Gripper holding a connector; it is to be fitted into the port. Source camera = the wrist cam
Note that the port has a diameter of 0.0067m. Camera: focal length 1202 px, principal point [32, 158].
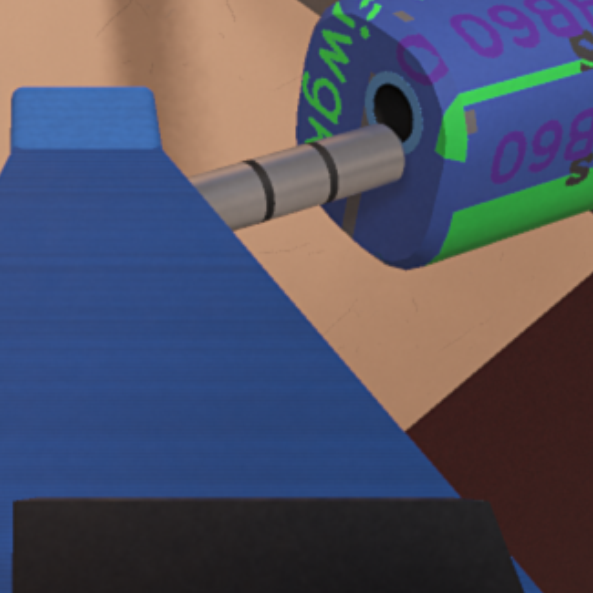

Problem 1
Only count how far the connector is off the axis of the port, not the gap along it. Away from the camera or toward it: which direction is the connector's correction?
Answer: Away from the camera.
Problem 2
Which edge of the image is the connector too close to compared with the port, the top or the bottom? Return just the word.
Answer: bottom
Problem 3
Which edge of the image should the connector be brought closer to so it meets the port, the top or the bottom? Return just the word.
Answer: top
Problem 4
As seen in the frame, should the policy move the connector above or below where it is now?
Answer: Above
